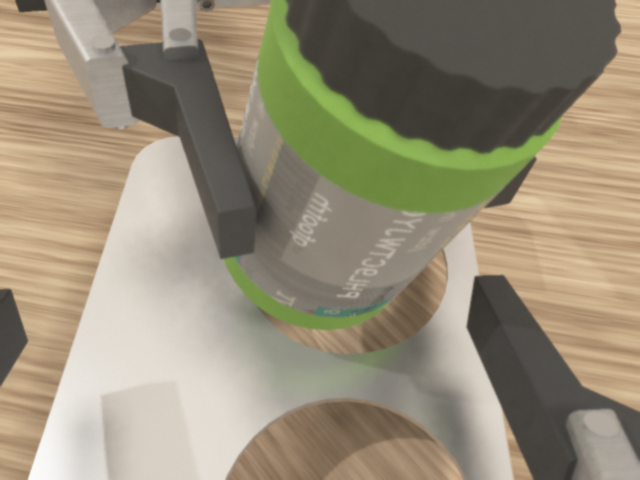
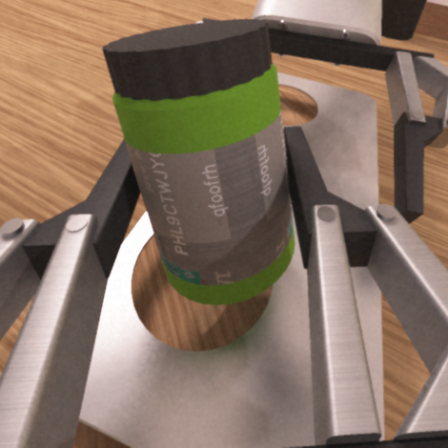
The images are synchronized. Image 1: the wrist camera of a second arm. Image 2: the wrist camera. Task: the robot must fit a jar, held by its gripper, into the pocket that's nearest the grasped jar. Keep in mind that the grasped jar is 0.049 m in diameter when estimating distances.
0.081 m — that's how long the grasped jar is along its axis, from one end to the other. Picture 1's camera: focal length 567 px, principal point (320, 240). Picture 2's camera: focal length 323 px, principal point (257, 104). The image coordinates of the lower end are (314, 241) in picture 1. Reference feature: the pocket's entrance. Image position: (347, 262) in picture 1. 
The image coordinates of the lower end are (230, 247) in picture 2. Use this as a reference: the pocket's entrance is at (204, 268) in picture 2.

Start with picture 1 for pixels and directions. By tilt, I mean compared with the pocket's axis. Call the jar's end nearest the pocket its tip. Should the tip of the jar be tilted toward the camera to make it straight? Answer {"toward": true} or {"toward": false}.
{"toward": true}
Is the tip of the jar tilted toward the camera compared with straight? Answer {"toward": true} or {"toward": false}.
{"toward": false}
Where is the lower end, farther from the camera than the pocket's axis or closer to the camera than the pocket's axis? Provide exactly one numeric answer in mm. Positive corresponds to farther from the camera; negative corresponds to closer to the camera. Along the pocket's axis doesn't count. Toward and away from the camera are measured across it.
-3.3
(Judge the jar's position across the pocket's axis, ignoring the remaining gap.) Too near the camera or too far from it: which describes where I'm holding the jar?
Too near the camera.
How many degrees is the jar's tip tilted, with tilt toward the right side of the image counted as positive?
-16°
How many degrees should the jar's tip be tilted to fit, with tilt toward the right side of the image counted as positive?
16°
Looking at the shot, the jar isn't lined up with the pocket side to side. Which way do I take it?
Right
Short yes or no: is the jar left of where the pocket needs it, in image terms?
Yes
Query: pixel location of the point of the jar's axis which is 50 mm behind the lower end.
(385, 112)
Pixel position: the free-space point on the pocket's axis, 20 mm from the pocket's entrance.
(348, 216)
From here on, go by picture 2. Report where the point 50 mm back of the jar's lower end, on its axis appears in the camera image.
(207, 129)
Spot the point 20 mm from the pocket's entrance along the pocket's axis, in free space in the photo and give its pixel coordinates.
(206, 238)
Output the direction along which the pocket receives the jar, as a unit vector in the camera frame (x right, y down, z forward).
[-0.12, 0.83, 0.55]
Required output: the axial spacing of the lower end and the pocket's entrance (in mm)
14.1 mm
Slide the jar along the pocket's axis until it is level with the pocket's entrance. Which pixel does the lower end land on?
(228, 268)
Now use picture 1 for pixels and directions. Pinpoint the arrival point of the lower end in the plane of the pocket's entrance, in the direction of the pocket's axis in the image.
(315, 272)
